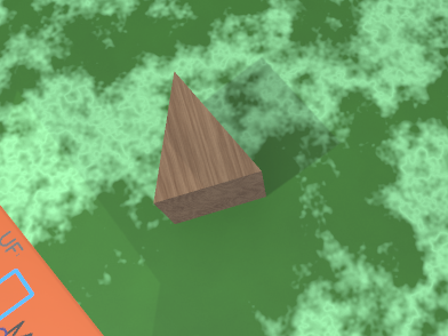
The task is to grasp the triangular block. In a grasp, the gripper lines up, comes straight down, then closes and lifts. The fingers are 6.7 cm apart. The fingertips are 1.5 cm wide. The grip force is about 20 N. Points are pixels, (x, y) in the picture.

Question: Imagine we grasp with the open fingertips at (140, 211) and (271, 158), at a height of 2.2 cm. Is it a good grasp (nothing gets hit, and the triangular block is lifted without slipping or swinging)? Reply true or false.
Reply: true
